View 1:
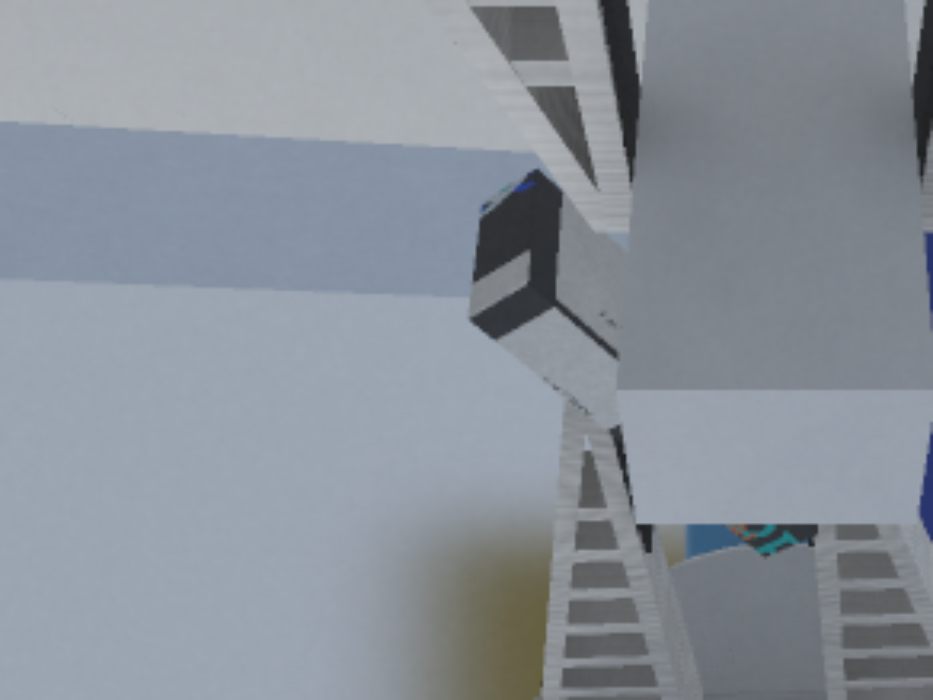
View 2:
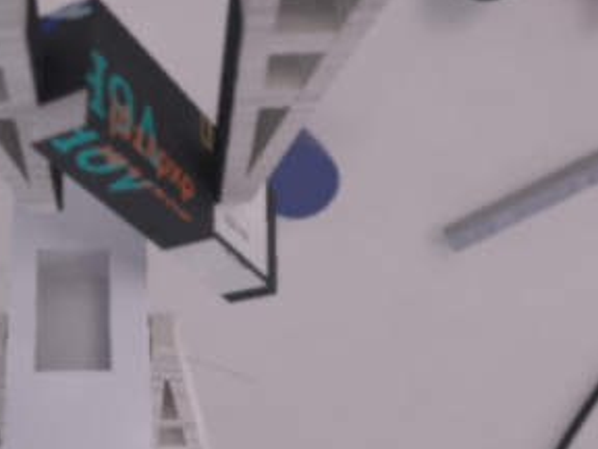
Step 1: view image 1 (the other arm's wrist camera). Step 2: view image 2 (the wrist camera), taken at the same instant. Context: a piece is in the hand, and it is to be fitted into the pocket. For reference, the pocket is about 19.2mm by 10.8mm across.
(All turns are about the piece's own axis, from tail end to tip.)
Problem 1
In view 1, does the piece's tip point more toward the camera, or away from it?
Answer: Toward
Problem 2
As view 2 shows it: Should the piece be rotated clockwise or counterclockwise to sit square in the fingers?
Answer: Counterclockwise
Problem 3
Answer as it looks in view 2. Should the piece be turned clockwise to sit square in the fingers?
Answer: No
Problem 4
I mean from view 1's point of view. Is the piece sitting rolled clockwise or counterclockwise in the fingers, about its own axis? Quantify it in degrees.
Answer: Counterclockwise, 4 deg
